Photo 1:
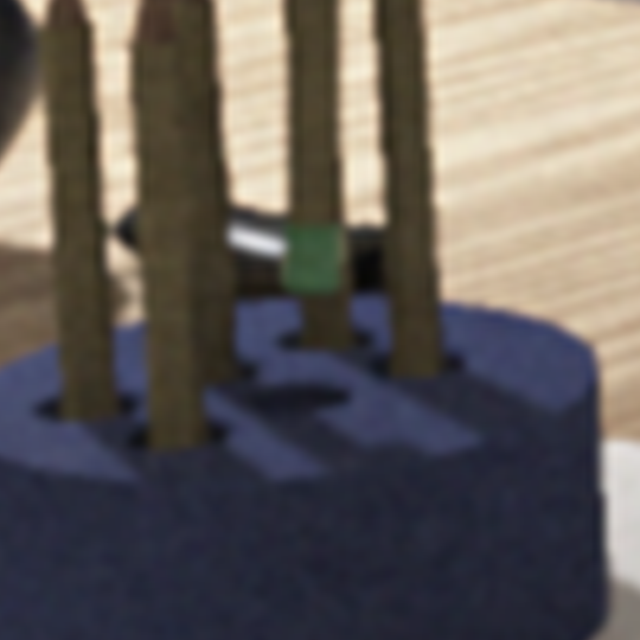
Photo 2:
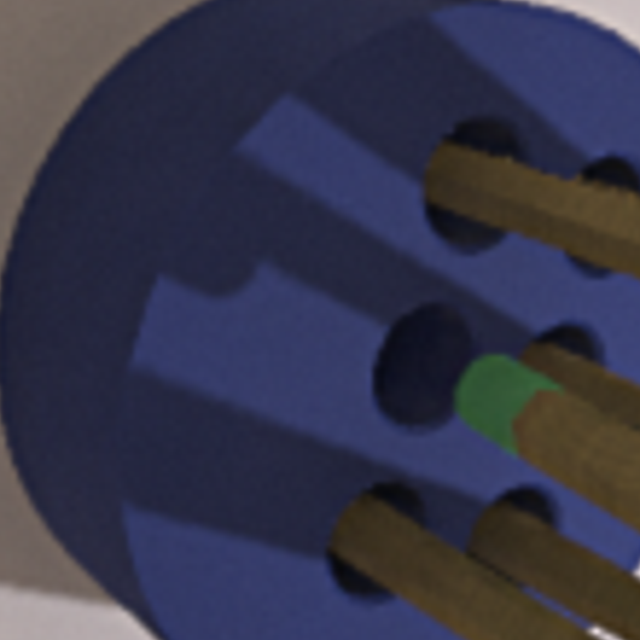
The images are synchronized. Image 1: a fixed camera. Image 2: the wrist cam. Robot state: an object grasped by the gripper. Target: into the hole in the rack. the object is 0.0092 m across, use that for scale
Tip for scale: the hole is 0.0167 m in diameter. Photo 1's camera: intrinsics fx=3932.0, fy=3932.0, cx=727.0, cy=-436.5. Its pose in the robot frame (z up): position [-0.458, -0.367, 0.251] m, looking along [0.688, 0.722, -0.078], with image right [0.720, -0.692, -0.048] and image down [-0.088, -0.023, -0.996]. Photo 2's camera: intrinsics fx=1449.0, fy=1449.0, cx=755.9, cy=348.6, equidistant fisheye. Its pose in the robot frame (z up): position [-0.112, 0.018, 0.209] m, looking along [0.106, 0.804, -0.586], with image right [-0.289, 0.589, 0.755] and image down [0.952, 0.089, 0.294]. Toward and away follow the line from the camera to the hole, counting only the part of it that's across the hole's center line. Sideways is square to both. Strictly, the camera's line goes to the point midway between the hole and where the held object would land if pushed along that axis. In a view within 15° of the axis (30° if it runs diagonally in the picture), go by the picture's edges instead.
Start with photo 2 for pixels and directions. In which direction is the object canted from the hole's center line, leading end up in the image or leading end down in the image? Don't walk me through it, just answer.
up
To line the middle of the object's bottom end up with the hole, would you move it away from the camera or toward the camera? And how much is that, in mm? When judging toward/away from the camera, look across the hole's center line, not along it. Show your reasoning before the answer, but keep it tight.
Photo 2: leading end at (483, 388), hole at (428, 367)
Photo 1: leading end at (311, 289), hole at (301, 396)
Let g be the gap along the axis, d the offset away from photo 2's camera, and s the offset downward in photo 2
s ≈ -0.8 mm
In photo 2 it looks 6.8 mm out along the axis: 0.68 g + 0.74 d = 6.8
In photo 1 it looks 16.7 mm out along the axis: 0.96 g + 0.26 d + 0.1 s = 16.7
Solving: g = 20.0 mm, d = -9.1 mm
Final answer: 9.1 mm away
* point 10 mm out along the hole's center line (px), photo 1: (298, 336)
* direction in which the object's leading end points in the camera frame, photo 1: [-0.02, 1.00, 0.08]
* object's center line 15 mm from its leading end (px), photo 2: (564, 437)
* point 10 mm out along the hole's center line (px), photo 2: (476, 392)
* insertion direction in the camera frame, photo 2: [-0.76, -0.29, 0.59]
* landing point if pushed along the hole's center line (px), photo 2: (384, 338)
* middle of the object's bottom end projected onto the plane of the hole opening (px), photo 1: (318, 410)
